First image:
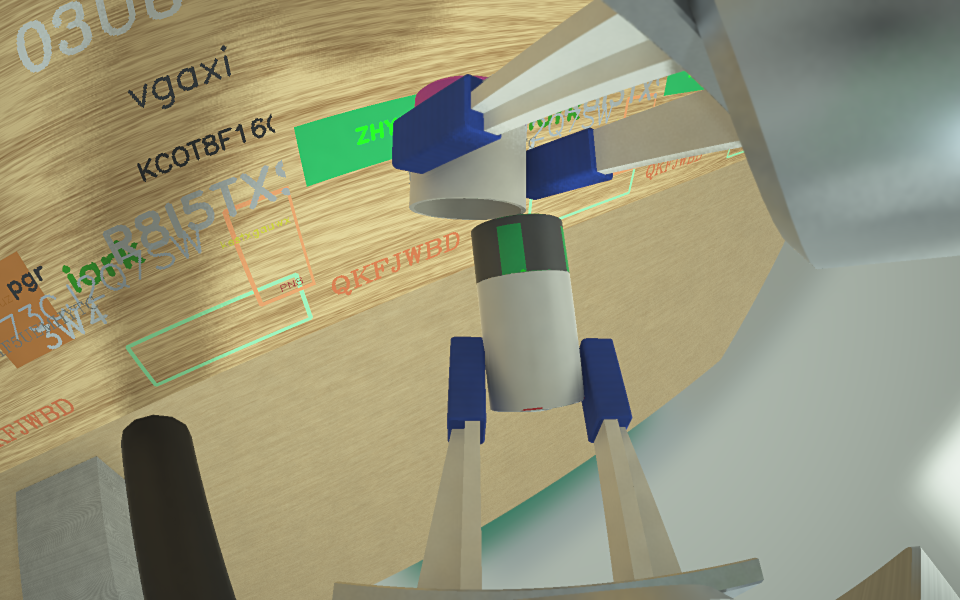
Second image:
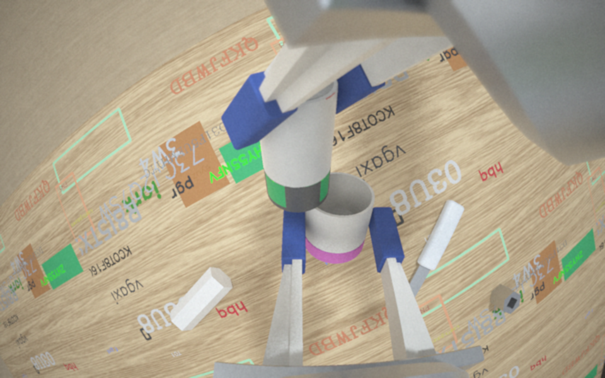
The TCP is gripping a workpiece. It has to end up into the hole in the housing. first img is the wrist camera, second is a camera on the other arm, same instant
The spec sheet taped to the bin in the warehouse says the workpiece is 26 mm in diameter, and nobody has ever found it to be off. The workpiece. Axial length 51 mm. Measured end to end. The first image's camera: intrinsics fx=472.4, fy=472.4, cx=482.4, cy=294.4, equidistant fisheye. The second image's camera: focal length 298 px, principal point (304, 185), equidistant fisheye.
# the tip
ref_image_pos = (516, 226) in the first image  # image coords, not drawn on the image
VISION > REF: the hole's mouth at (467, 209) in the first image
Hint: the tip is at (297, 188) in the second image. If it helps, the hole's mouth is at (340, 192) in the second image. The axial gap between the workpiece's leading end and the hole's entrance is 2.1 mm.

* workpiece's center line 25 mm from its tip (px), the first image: (527, 314)
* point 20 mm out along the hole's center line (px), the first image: (465, 287)
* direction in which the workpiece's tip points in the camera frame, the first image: [-0.11, -0.99, 0.12]
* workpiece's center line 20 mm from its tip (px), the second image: (296, 152)
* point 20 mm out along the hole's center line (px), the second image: (345, 153)
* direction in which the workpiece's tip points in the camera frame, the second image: [0.00, 0.66, 0.75]
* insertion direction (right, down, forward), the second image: [-0.03, 0.78, 0.63]
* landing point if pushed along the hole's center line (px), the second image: (297, 192)
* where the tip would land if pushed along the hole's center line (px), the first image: (516, 219)
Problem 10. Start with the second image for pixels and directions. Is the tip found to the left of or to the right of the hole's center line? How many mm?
18.2 mm left
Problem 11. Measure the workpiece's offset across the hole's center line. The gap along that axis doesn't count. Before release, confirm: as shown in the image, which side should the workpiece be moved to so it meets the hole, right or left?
Right
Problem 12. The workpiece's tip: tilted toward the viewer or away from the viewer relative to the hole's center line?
away
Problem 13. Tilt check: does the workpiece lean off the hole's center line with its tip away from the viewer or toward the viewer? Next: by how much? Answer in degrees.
10 degrees away
